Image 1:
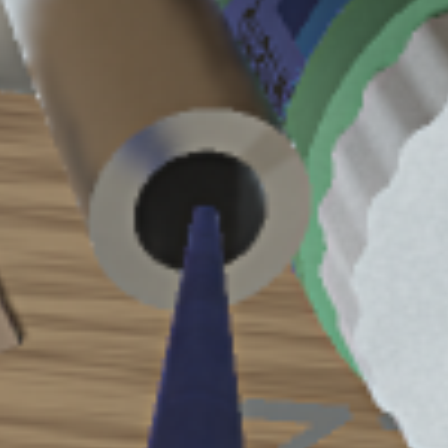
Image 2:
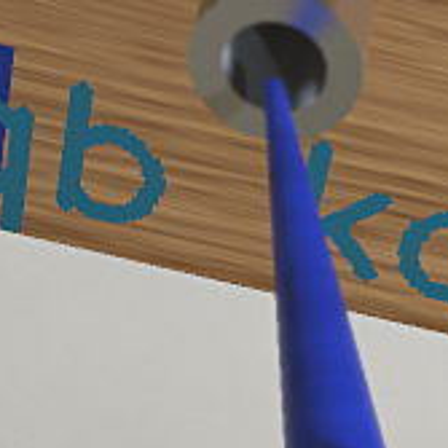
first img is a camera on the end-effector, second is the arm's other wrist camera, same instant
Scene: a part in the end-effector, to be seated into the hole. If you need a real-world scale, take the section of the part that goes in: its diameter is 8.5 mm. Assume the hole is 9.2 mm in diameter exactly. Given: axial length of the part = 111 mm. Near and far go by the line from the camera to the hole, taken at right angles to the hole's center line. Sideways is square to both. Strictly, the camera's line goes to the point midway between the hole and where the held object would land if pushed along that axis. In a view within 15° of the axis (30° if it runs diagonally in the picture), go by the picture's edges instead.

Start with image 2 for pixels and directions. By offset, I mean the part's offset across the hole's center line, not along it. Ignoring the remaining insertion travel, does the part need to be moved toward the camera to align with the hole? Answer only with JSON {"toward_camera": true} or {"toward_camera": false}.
{"toward_camera": true}
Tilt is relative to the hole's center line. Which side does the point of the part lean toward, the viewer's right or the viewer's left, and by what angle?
The viewer's left, 13°
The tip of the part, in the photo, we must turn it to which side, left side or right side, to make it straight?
right
